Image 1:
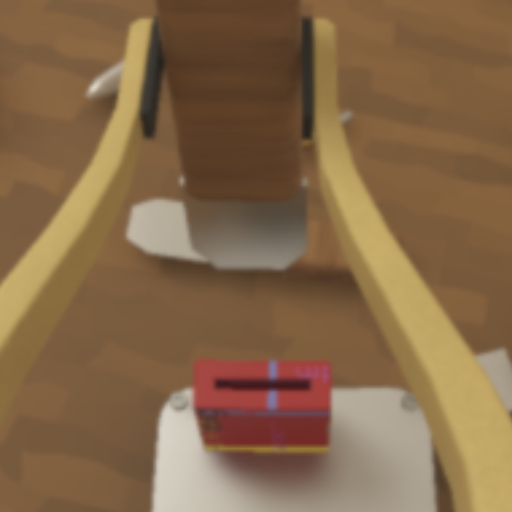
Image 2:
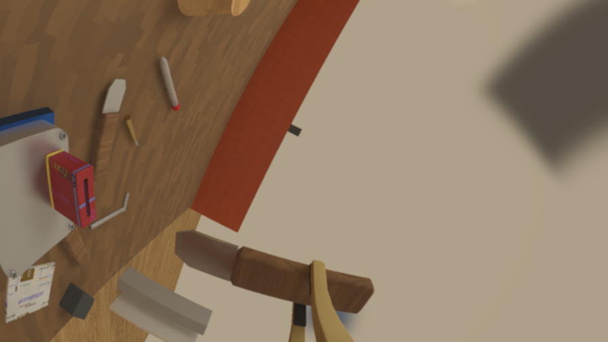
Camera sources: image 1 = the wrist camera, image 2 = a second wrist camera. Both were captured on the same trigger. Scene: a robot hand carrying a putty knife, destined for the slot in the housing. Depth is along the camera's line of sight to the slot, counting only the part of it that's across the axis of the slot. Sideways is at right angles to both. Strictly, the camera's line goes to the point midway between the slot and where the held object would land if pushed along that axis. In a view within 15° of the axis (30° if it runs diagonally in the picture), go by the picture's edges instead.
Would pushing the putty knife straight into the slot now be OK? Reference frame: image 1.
Yes. It's lined up and straight, so slide it straight in.
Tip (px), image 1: (251, 266)
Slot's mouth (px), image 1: (262, 384)
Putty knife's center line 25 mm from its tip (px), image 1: (245, 197)
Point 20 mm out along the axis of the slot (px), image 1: (258, 351)
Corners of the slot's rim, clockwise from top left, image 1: (214, 377), (310, 379), (310, 390), (213, 389)
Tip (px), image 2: (175, 242)
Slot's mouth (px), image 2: (87, 198)
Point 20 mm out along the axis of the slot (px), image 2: (111, 212)
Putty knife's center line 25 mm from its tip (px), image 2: (223, 261)
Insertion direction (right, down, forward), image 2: [-0.95, -0.31, -0.10]
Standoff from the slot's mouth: 60.1 mm
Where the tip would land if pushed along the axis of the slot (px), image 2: (87, 198)
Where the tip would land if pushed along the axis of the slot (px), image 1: (262, 384)
